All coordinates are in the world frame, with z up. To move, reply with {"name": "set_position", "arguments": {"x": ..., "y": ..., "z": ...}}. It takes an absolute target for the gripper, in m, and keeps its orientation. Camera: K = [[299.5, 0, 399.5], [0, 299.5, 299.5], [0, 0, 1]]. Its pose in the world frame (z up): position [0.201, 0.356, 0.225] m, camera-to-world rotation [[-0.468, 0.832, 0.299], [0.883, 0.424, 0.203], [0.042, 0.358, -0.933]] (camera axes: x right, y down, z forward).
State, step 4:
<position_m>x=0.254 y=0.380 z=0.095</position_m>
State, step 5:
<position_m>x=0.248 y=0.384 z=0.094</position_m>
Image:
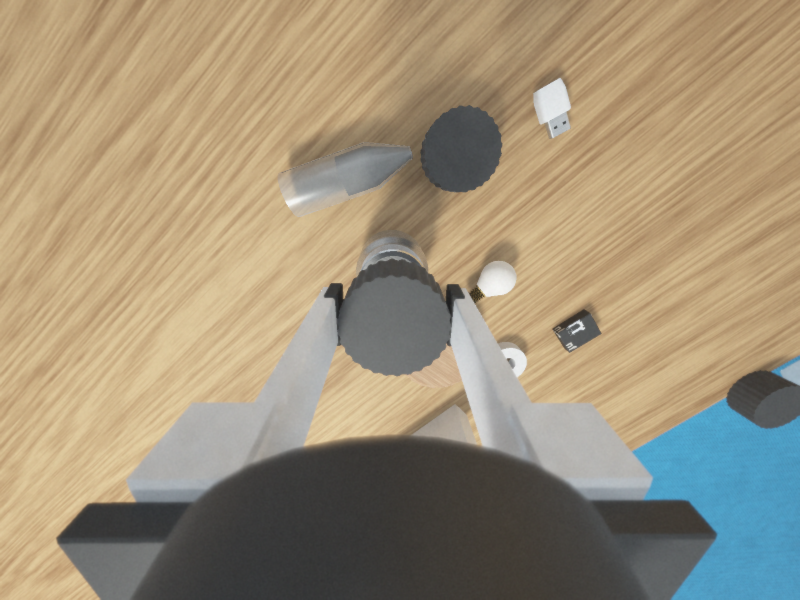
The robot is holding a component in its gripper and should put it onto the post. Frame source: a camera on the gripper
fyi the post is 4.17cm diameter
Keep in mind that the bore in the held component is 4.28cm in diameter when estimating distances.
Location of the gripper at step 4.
x=0.254 y=0.380 z=0.095
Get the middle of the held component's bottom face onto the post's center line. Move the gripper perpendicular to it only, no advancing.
{"name": "set_position", "arguments": {"x": 0.248, "y": 0.384, "z": 0.094}}
